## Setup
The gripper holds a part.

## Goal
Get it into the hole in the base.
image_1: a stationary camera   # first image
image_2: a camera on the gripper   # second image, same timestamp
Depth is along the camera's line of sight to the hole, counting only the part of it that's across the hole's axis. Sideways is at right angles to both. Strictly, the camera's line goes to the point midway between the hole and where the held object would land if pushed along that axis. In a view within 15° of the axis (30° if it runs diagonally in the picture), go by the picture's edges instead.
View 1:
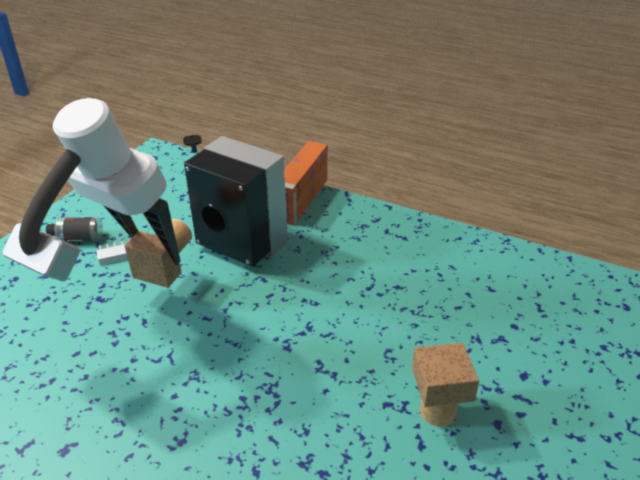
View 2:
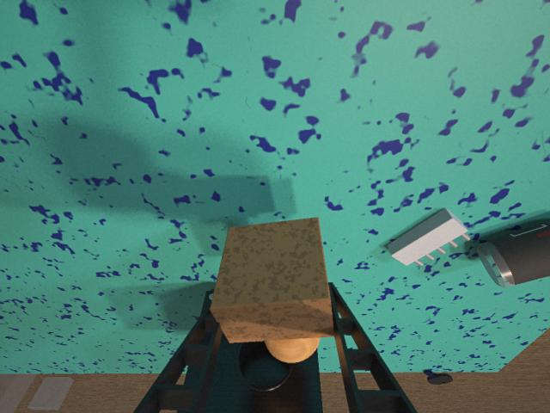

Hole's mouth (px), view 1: [213, 219]
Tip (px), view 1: [179, 231]
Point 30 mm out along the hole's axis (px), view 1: [194, 234]
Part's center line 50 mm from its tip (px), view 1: [152, 261]
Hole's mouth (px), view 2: [264, 357]
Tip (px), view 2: [292, 332]
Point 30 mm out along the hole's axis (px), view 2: [263, 334]
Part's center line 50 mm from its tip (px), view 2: [275, 272]
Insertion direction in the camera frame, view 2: [0.00, 0.76, 0.65]
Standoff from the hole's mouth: 35 mm
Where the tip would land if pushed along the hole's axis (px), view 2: [289, 359]
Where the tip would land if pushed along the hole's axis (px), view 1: [201, 214]
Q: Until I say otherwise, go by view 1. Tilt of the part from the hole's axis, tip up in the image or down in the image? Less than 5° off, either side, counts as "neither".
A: Up
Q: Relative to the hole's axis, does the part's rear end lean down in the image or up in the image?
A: Down
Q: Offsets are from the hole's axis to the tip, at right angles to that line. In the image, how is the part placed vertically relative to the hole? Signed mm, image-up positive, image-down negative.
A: +12 mm
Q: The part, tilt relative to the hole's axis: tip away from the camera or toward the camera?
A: Away
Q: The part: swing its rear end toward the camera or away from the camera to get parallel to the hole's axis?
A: Away
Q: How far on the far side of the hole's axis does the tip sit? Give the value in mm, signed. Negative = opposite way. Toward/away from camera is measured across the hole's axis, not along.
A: +10
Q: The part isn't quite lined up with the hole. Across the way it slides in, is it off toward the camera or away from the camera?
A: away
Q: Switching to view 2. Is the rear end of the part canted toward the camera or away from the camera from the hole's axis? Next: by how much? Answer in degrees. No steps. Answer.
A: Away, 2°
